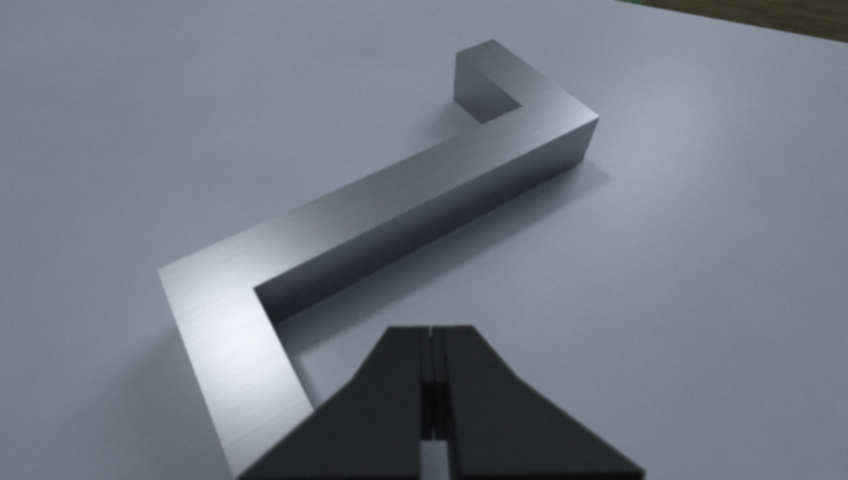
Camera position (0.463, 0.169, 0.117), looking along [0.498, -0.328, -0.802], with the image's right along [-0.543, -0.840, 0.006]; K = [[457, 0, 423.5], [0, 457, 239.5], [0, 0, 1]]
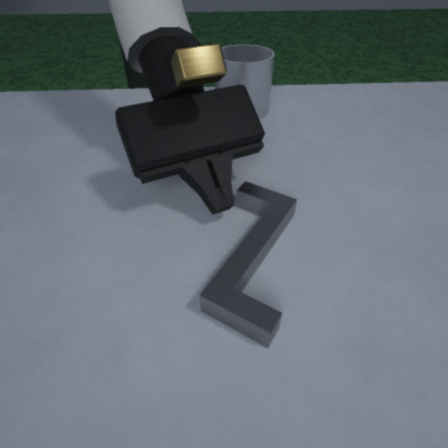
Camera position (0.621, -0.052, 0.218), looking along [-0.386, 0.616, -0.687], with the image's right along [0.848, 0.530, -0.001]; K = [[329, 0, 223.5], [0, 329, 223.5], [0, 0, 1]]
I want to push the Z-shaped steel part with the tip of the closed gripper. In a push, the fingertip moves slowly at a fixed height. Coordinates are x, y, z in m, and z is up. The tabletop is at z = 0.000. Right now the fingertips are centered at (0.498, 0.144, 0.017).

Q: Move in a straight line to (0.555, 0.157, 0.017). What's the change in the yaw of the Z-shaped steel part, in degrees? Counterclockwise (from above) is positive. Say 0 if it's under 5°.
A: -17

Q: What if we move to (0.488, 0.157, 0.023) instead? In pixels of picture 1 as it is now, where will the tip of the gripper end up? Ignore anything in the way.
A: (404, 409)

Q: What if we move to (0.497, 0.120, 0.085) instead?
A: (600, 44)

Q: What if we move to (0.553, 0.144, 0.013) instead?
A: (328, 208)

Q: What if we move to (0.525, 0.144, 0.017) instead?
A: (373, 268)

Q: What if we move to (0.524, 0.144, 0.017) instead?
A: (375, 271)
